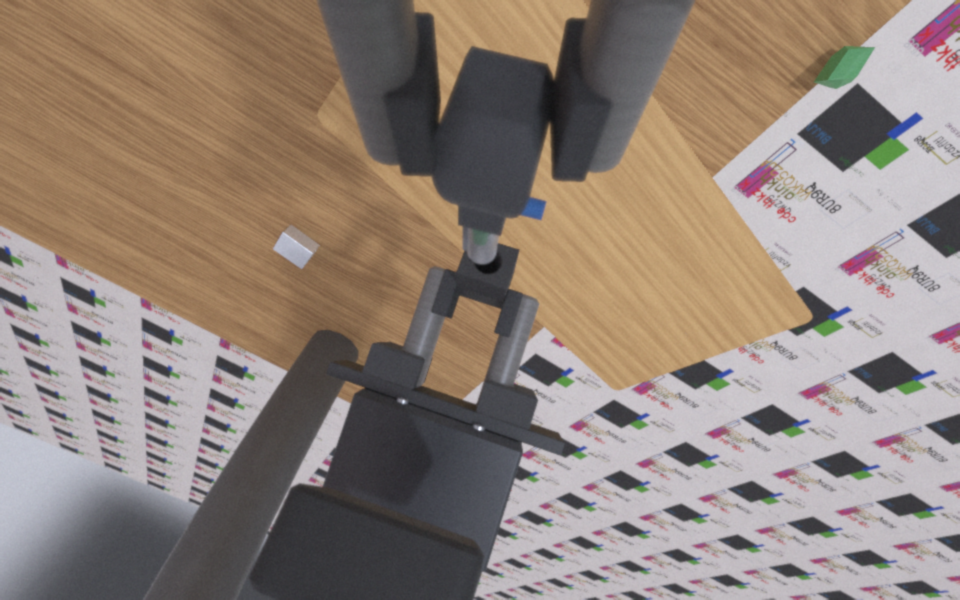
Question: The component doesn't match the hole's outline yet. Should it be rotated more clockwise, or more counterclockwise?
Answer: It should be rotated more clockwise.
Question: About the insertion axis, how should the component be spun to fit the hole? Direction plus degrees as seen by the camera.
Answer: CW 3.3°
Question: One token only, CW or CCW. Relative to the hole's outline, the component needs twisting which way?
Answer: CW
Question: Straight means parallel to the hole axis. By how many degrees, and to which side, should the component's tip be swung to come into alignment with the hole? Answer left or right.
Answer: 1.8 degrees, right
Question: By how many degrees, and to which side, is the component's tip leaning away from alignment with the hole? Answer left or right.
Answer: 1.8 degrees, left
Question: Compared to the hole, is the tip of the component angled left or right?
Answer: Left.
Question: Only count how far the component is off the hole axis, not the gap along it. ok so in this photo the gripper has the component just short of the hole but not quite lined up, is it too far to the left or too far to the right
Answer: too far to the left
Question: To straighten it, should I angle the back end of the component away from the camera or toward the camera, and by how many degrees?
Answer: Toward the camera, 4.6 degrees
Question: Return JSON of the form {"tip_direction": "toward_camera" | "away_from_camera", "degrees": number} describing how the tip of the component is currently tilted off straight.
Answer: {"tip_direction": "toward_camera", "degrees": 4.6}
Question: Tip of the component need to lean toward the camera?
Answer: No
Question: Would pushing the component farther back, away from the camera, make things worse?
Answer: No
